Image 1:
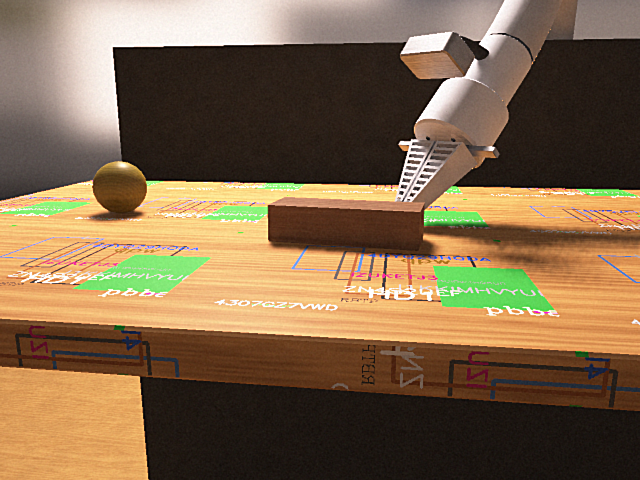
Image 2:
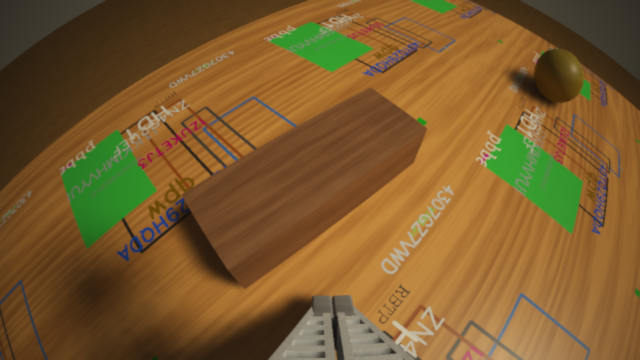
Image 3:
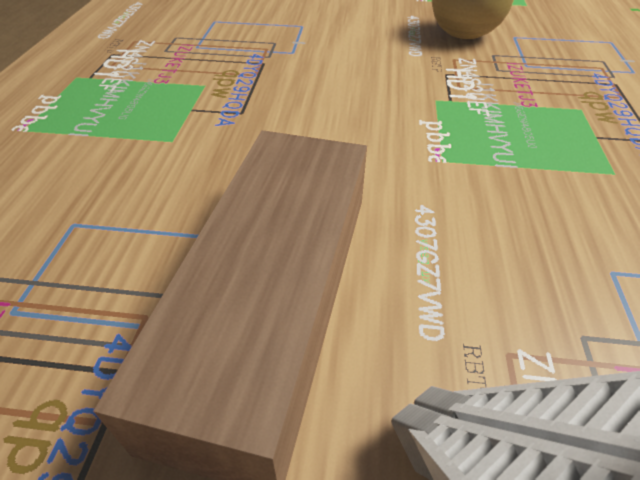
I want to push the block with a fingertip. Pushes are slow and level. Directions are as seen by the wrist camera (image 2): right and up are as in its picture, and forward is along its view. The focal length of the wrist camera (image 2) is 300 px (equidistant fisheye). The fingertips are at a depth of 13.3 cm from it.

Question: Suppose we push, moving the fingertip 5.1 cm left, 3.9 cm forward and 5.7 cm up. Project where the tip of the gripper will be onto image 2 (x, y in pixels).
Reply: (242, 189)

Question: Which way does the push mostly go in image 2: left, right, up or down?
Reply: up

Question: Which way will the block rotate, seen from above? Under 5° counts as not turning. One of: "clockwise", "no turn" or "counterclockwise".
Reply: clockwise

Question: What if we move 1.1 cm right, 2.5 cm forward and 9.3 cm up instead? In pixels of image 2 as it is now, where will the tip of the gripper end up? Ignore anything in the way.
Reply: (350, 123)
